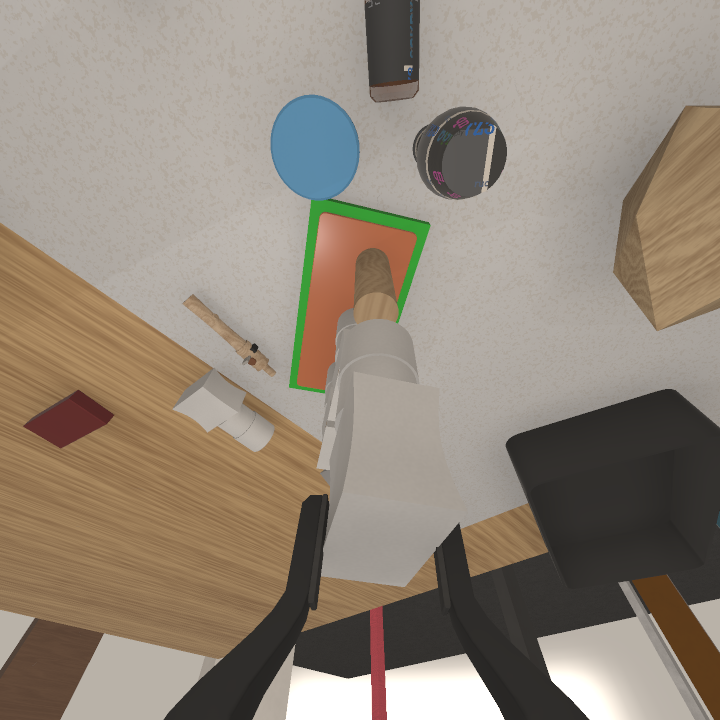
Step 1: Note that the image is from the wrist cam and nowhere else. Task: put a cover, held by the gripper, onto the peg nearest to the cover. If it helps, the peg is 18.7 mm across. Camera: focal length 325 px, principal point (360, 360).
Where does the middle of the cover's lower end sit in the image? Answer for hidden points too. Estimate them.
(377, 349)

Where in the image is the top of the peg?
(375, 313)

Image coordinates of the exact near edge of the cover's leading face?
(375, 318)

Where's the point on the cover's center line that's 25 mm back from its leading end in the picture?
(378, 398)

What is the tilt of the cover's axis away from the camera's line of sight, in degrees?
35

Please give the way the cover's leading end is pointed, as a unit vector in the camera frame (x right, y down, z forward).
[0.04, -0.60, 0.80]

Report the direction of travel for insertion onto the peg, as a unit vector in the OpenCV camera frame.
[0.00, -0.59, 0.81]

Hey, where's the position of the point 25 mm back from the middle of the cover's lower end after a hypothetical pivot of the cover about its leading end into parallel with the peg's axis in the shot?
(381, 397)

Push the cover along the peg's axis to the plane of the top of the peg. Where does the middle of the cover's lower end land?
(375, 316)

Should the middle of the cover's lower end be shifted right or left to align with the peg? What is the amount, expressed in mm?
0.2 mm right

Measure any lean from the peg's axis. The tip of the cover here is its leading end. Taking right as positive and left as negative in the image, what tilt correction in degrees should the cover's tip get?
-2°

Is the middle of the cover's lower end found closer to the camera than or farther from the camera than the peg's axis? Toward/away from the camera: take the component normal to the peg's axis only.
farther

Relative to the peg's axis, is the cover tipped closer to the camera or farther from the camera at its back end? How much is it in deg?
1 degree farther
